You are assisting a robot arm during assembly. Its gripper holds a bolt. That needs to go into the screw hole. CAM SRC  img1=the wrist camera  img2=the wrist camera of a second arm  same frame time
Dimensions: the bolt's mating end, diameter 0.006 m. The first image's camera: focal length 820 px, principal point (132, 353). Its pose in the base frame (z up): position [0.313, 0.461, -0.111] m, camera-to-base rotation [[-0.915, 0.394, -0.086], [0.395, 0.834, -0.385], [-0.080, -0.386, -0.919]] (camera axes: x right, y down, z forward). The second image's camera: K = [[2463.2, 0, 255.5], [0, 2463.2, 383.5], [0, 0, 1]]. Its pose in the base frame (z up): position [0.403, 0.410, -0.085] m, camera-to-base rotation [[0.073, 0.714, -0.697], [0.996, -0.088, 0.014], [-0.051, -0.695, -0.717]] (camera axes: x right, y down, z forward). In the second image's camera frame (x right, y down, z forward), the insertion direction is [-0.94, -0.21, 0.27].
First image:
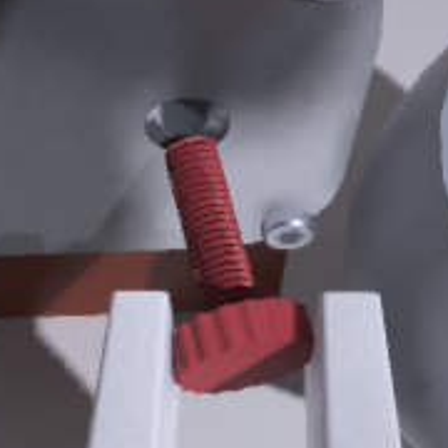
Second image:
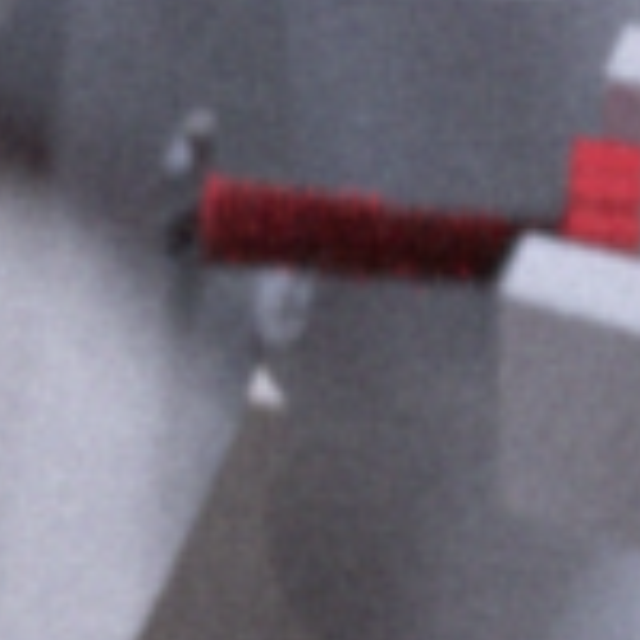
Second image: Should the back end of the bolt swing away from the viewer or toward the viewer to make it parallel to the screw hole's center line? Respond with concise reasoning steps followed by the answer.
If it were straight, the bolt would be seen about 73° from end-on
It's seen about 83° from end-on
Its back end leans 83 - 73 = 10° away from the viewer, so its tip points toward the viewer
Final answer: Toward

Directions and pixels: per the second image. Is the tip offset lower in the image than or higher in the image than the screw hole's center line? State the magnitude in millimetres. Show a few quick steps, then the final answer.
Tip at (207, 223), screw hole at (188, 184)
Gap along the axis ≈ 0.9 mm
Pushed straight in, it lands at (193, 220)
Its miss has a component of 33.9 px toward the bottom of the picture
Scale that way ≈ 16.57 px/mm
Offset = 33.9 / 16.57 = 2.0 mm
Final answer: Lower, 2.0 mm

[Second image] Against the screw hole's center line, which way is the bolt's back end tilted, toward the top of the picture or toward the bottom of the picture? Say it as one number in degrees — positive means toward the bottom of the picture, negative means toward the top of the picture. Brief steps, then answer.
Tip at (207, 223)
10 mm back along its center line: (370, 239)
If it were straight, that would be at (363, 254)
The difference has a component of 16.5 px toward the top of the picture
At about 16.66 px/mm, that's 16.5 / 16.66 = 1.0 mm
Its back end leans asin(1.0 / 10) = 6° that way, so its tip points toward the bottom of the picture
Final answer: -6
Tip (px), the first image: (189, 151)
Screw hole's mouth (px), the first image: (187, 126)
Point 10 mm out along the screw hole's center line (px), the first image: (189, 206)
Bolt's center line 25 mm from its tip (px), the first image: (245, 360)
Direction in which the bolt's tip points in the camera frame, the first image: [-0.20, -0.92, 0.34]
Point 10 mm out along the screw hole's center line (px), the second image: (346, 216)
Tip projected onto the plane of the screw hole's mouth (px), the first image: (189, 144)
